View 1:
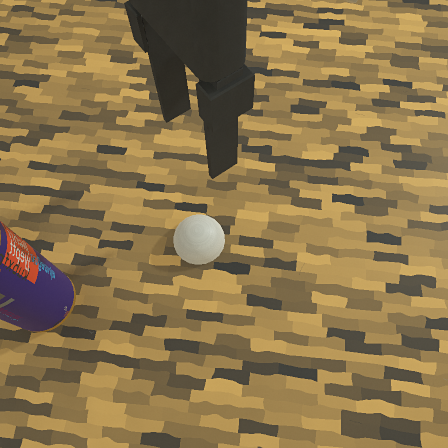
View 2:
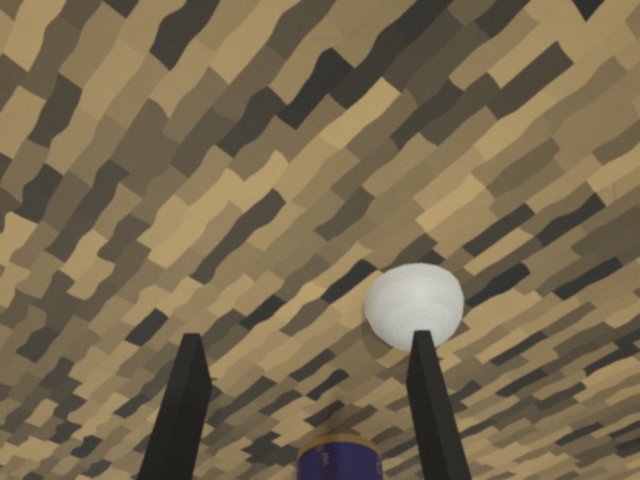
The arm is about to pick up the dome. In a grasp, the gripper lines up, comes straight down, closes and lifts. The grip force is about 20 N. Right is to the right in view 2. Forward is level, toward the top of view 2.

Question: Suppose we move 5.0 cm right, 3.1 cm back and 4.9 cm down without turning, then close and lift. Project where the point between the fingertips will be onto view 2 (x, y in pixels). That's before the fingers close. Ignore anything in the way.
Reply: (428, 314)

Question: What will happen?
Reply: It slips out of the fingers as they lift.
